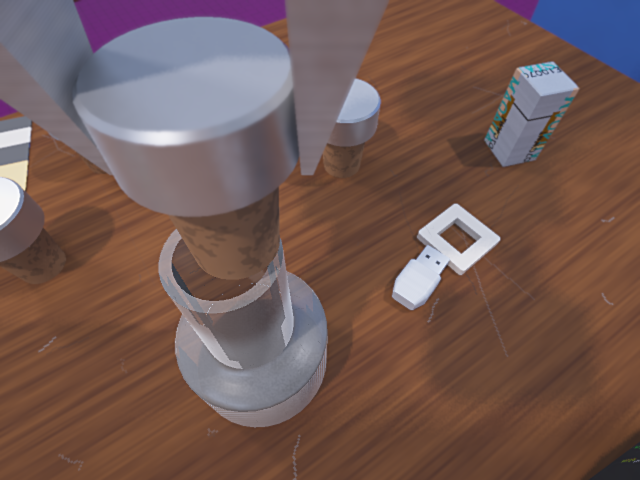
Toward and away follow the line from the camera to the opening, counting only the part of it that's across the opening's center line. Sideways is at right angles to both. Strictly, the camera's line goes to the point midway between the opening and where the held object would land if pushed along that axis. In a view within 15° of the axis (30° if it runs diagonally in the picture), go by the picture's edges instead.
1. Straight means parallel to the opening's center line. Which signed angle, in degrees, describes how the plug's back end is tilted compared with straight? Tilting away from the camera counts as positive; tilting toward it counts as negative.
+3°
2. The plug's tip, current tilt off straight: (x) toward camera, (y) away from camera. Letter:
x
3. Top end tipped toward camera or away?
away
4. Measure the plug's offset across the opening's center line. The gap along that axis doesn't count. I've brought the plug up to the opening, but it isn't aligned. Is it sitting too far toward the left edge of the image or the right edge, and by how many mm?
The right edge, 4.4 mm
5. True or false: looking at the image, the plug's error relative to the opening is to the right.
True
